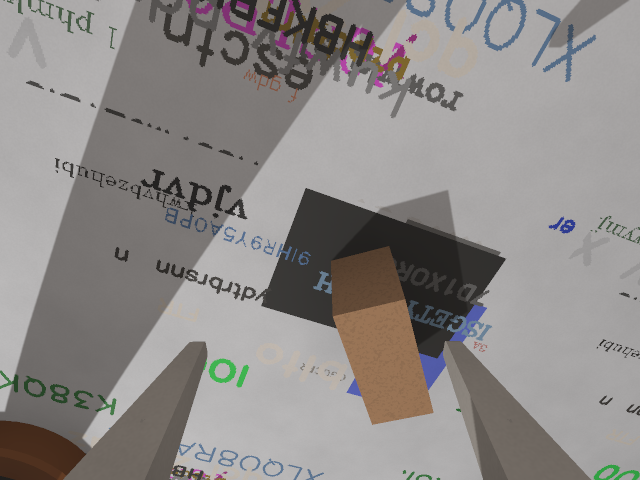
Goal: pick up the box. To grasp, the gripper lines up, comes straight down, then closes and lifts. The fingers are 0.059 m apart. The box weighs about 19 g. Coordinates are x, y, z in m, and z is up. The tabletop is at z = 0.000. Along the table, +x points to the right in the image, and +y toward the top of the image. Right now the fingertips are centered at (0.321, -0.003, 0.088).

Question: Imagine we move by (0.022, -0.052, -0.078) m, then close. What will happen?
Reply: It's held firmly, and lifts cleanly.
